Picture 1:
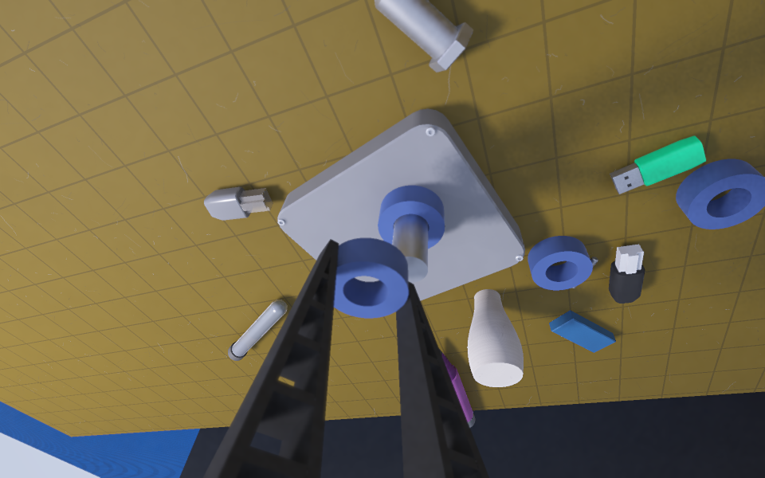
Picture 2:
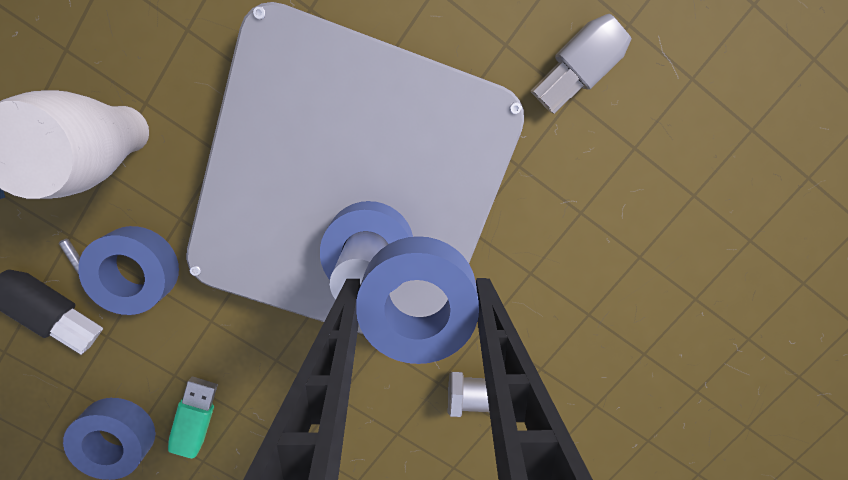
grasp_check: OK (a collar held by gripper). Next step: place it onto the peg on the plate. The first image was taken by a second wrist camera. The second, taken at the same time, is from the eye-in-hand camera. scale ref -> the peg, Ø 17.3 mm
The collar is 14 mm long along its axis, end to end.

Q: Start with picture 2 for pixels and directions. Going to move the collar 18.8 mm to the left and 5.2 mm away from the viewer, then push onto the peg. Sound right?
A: Not yet. Swing the collar's back end 2 degrees toward the viewer, pivoting on its leading end. Then make that move, and slide it straight on.
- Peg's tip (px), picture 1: (408, 270)
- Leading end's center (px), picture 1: (368, 267)
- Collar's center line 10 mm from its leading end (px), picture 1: (366, 284)
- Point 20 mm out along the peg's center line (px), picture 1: (406, 305)
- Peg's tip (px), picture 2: (357, 284)
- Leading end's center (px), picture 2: (419, 289)
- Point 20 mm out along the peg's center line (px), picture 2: (349, 311)
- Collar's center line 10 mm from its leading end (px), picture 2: (417, 304)
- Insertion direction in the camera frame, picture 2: [-0.02, -0.30, 0.95]
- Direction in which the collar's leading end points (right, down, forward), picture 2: [0.01, -0.34, 0.94]
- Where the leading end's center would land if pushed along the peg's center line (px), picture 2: (419, 279)
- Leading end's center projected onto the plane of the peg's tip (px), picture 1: (370, 252)
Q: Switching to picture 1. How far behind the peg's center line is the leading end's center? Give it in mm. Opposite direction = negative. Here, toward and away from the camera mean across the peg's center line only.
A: -8.2
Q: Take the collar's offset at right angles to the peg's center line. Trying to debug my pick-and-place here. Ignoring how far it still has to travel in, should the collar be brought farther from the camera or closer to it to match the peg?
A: Farther
